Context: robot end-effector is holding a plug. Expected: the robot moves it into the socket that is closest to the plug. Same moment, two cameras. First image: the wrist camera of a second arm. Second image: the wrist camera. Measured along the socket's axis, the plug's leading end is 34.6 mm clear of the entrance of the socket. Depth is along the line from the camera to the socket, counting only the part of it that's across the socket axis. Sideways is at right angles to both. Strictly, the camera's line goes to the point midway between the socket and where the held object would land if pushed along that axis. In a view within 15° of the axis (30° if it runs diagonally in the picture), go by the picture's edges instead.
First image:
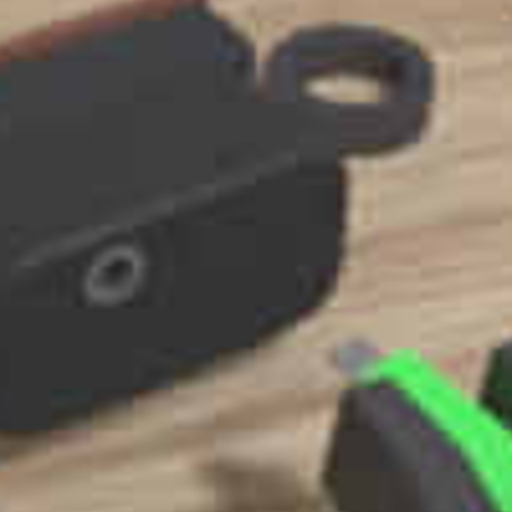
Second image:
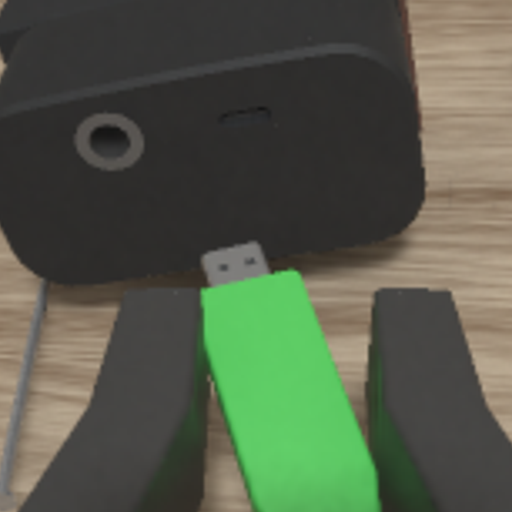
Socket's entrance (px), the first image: (228, 230)
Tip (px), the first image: (342, 346)
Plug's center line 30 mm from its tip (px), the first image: (489, 471)
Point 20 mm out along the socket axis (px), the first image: (293, 294)
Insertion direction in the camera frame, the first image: [-0.48, -0.45, 0.75]
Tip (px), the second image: (230, 251)
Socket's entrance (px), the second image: (245, 117)
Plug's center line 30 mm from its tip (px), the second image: (296, 439)
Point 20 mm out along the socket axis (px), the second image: (240, 189)
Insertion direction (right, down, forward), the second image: [0.00, -0.75, 0.66]
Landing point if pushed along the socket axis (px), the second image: (240, 116)
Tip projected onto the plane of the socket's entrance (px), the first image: (224, 229)

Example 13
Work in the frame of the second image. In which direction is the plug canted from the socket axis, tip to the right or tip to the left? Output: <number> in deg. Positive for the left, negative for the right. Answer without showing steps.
18.0

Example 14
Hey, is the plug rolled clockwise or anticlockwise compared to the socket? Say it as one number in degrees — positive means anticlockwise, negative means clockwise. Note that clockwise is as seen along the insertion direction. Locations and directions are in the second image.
-10.6

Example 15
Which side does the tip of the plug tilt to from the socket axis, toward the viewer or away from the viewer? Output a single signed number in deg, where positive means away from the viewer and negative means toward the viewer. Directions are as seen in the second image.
-9.9

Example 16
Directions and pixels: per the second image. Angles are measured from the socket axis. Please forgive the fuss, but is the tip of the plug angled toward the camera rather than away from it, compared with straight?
Yes

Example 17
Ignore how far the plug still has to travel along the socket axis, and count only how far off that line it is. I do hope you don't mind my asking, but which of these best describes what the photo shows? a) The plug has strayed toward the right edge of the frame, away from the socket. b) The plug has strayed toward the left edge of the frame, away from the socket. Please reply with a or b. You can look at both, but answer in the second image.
b
